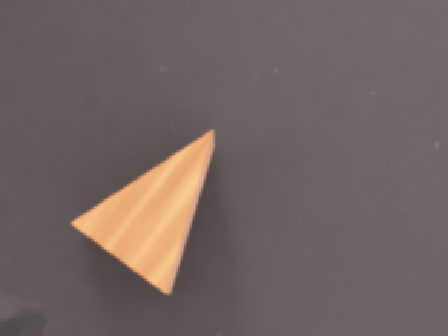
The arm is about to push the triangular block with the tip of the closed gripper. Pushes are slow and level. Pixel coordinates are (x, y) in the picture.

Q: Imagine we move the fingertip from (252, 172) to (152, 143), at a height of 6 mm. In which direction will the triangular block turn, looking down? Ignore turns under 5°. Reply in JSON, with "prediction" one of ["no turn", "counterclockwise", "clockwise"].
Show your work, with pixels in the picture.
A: In the picture, it goes mostly left.
The center of mass is at (153, 219).
The push's line passes above the center of mass.
Pushing left, above the center of mass, turns it counterclockwise.
Answer: {"prediction": "counterclockwise"}
